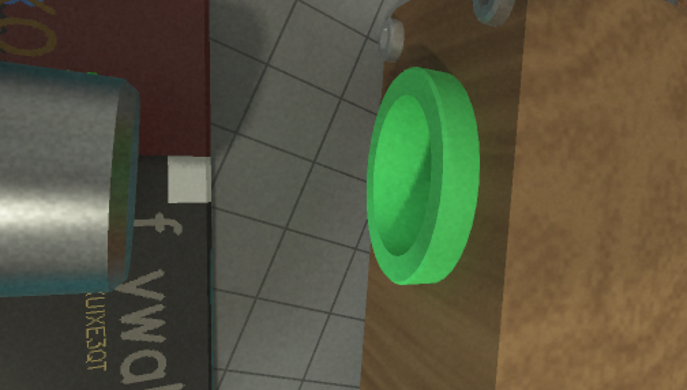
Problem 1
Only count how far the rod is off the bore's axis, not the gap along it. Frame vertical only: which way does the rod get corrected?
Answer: Toward the top
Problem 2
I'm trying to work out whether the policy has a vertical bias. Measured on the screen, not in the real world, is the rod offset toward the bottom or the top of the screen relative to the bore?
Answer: Bottom
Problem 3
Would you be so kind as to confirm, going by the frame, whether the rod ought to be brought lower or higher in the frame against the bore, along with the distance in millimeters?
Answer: Higher, 2.8 mm
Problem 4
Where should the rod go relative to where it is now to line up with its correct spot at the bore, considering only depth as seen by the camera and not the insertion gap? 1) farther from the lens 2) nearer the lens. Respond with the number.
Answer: 1
